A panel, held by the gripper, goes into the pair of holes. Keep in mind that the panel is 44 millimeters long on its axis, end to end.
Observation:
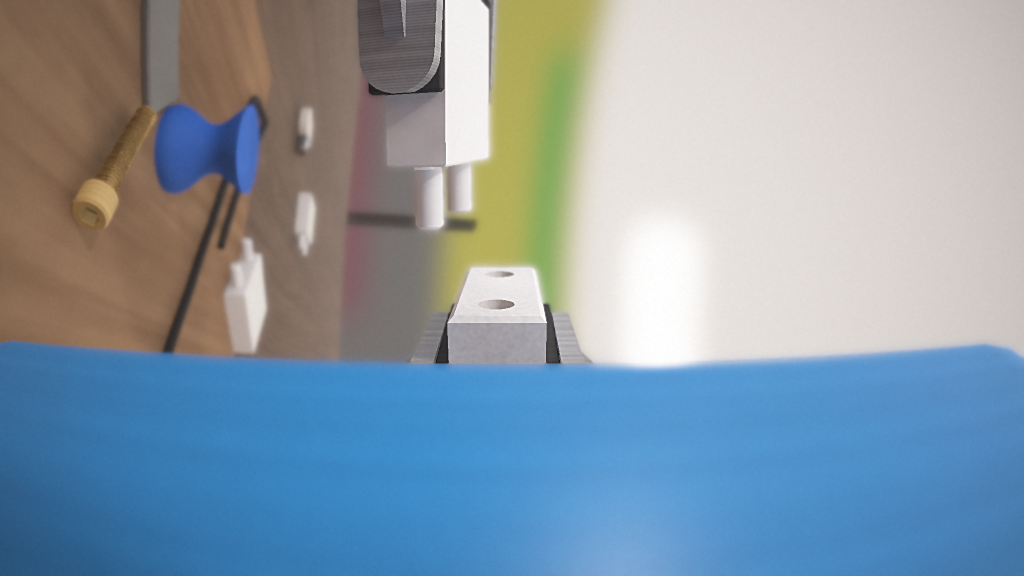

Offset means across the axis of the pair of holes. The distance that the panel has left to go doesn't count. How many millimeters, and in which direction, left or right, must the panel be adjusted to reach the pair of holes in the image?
9 mm, right

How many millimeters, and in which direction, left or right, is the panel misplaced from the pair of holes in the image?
9 mm, left

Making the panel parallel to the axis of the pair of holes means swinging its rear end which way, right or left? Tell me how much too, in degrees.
0°

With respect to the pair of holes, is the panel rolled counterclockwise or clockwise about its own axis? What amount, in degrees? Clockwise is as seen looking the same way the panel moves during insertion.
Clockwise, 9°

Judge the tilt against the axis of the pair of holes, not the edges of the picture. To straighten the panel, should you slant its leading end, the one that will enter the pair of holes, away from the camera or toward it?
toward

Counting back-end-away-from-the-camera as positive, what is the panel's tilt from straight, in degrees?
-2 degrees

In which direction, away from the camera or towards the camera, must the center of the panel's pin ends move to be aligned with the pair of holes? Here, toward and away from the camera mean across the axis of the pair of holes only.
Towards

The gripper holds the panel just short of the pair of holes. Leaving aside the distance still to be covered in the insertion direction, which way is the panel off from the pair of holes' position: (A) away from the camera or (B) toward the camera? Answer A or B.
A
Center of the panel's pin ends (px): (446, 219)
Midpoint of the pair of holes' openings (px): (498, 287)
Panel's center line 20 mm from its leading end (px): (444, 112)
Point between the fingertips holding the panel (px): (438, 100)
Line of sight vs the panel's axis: 82°
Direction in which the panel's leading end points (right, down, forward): [0.00, 0.96, 0.27]
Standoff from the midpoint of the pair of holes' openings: 10 mm
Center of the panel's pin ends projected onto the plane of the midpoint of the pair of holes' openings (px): (447, 272)
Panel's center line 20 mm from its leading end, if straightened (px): (445, 112)
